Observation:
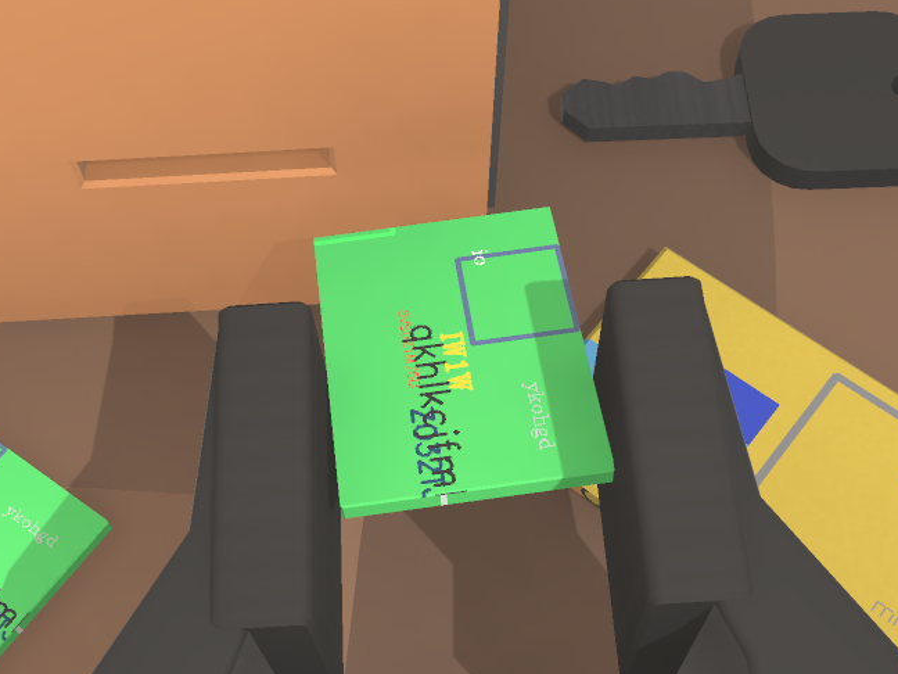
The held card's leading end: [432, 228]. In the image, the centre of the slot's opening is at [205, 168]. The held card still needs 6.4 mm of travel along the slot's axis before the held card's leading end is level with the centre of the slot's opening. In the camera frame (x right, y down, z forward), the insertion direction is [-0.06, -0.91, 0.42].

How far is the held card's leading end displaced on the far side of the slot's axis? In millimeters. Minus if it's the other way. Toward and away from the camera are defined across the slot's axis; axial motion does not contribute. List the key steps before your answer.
Leading end at [432, 228], slot at [205, 168]
Gap along the axis ≈ 6.4 mm
Pushed straight in, it lands at [428, 176]
Its miss has a component of 10.7 px farther from the camera
Scale that way ≈ 6.12 px/mm
Offset = 10.7 / 6.12 = 1.7 mm
=> 1.7
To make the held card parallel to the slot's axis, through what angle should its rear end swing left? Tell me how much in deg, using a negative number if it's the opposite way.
3
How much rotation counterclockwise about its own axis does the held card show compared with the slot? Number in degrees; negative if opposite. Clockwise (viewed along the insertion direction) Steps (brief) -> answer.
Across its leading end, its midline runs from [314, 243] to [549, 212]
Matched to the slot, that would run from [314, 241] to [548, 215]
So it's rolled about 2° counterclockwise
=> 2
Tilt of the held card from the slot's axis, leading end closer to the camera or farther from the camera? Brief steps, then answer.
If it were straight, the held card would be seen about 55° from end-on
It's seen about 46° from end-on
Its rear end leans 55 - 46 = 9° closer to the camera, so its leading end points farther from the camera
=> farther
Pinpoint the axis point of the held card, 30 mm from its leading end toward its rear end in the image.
[475, 475]
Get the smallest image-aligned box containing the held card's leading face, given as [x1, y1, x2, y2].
[313, 205, 549, 250]
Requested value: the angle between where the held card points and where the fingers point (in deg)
9°
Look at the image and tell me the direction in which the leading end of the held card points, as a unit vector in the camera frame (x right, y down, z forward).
[-0.12, -0.83, 0.55]
